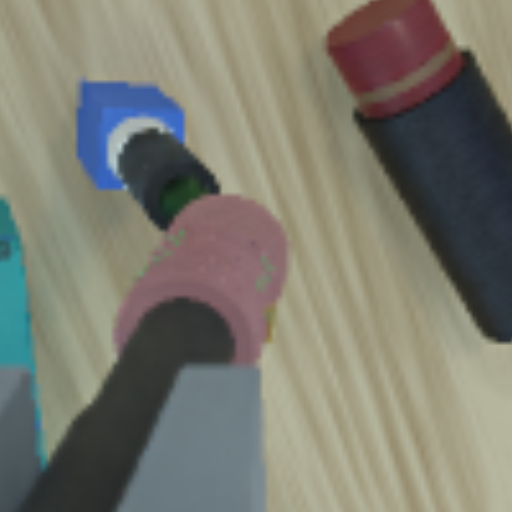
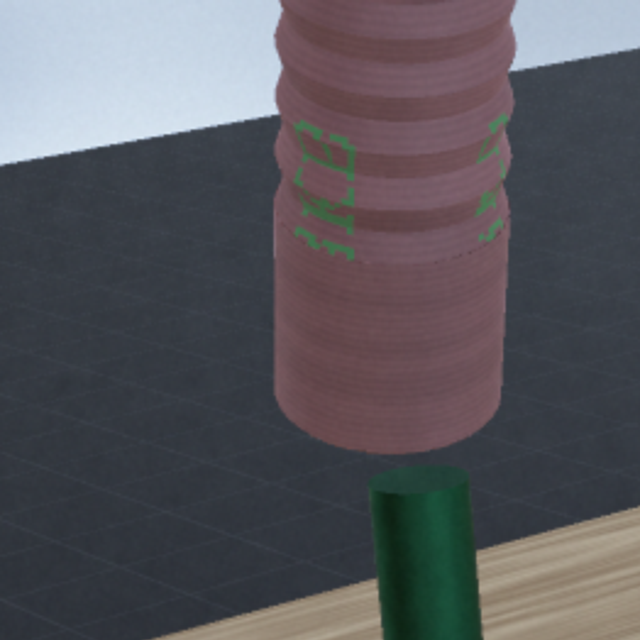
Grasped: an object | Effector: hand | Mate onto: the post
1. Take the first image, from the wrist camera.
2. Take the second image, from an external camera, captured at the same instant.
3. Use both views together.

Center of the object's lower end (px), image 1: (227, 253)
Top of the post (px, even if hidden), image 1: (229, 253)
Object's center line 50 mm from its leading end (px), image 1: (150, 417)
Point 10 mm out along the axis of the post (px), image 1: (247, 274)
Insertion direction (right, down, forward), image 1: [-0.34, -0.27, 0.90]
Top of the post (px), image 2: (418, 479)
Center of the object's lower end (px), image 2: (388, 392)
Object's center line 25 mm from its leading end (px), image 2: (395, 56)
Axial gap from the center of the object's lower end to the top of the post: 7 mm
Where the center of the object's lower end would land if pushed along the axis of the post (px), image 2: (397, 489)
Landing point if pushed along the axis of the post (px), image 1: (216, 240)
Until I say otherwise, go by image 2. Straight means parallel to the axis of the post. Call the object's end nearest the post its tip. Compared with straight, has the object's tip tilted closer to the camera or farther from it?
Farther from the camera.
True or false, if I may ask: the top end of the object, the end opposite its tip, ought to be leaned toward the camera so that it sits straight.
False
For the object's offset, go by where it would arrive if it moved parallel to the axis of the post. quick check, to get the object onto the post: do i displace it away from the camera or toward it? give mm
away from the camera, 2 mm
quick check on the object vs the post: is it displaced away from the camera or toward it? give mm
toward the camera, 2 mm
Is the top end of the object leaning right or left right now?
Right
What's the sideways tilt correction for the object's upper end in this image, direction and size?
Left, 6°
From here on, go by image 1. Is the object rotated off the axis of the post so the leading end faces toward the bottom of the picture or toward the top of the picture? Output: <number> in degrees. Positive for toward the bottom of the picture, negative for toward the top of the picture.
-1
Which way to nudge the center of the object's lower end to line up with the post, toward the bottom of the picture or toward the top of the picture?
Down
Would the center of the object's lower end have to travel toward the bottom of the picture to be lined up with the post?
Yes
